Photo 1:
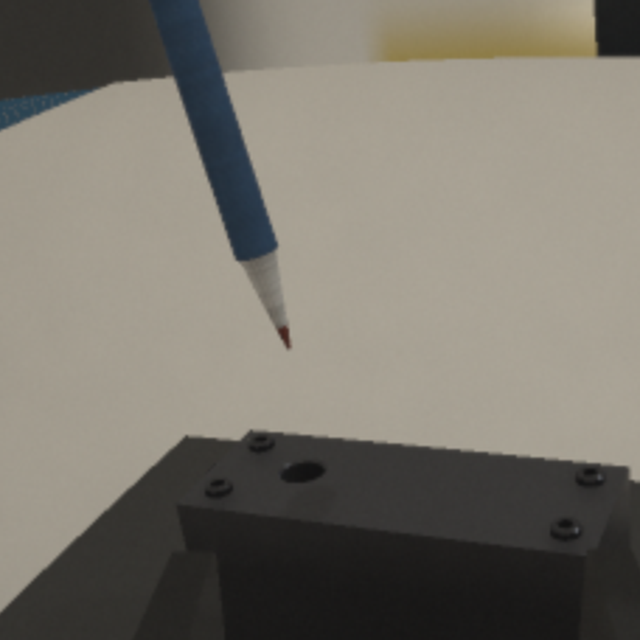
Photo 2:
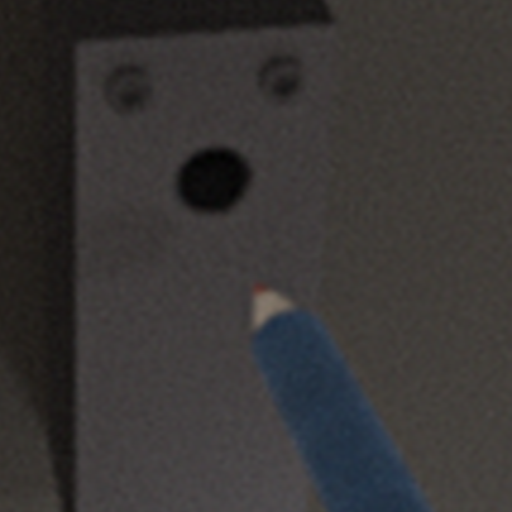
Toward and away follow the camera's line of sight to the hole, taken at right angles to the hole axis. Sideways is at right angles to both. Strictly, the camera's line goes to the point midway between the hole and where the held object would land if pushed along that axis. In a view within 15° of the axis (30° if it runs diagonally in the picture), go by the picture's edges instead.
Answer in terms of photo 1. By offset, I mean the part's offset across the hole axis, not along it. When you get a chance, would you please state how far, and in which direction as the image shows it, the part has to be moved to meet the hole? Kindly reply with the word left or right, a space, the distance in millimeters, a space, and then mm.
left 1 mm

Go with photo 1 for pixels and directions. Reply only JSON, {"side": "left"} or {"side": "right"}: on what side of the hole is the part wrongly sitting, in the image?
{"side": "right"}

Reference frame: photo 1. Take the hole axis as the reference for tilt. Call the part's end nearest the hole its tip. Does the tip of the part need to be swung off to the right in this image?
No.

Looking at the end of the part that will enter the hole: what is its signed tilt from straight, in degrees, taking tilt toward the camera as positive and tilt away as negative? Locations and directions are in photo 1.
5°

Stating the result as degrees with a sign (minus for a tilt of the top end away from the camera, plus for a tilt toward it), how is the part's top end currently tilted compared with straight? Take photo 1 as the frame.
-5°
